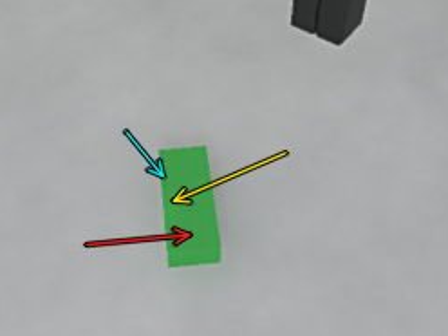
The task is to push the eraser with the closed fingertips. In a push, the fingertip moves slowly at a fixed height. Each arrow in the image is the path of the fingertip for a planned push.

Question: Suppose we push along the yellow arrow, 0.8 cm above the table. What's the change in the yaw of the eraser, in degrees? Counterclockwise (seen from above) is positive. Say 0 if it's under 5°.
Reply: 47
